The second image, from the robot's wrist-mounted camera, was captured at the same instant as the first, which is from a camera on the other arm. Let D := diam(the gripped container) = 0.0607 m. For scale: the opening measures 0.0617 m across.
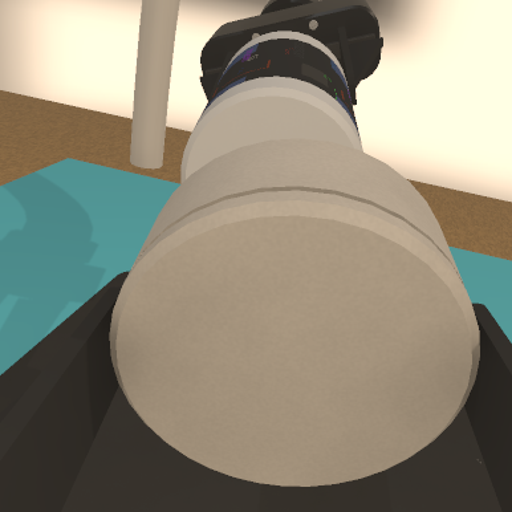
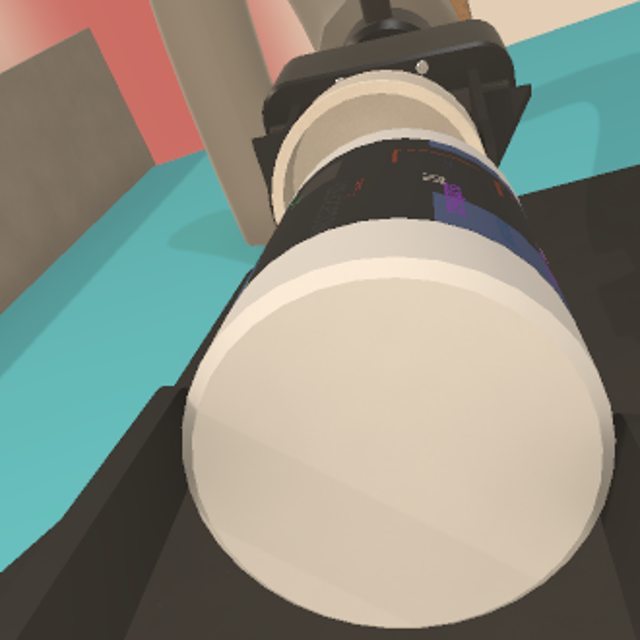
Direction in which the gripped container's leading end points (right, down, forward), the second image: [0.11, -0.48, 0.87]
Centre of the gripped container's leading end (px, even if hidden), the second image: (402, 254)
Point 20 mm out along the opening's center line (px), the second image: (376, 214)
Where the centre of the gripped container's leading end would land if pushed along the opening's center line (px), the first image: (257, 289)

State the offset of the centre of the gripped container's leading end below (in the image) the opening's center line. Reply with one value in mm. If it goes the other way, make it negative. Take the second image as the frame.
0
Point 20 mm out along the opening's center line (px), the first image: (295, 244)
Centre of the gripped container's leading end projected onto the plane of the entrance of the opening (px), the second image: (406, 197)
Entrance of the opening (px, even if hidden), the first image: (293, 285)
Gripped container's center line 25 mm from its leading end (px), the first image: (275, 159)
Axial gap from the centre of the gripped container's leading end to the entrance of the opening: 61 mm
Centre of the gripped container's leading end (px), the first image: (272, 187)
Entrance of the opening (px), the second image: (379, 198)

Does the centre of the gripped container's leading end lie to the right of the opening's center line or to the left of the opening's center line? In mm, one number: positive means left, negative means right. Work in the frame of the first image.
8

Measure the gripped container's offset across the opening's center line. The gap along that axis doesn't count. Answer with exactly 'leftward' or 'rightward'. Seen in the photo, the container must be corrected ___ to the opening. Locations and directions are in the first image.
rightward
